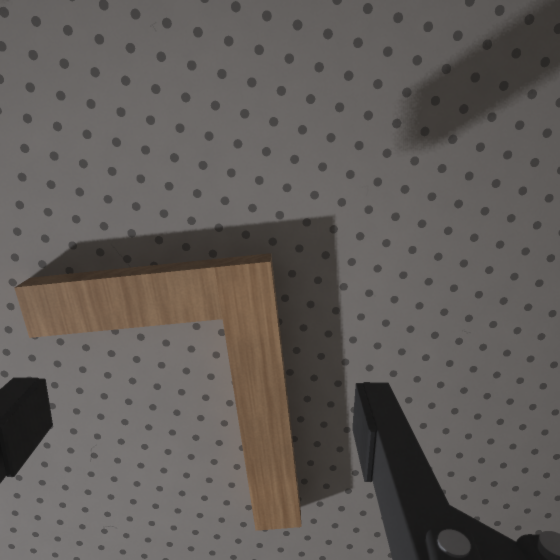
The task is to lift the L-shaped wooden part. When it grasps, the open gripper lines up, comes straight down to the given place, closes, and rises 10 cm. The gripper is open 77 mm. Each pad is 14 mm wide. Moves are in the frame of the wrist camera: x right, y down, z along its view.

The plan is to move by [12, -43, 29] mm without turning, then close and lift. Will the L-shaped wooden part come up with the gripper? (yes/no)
no
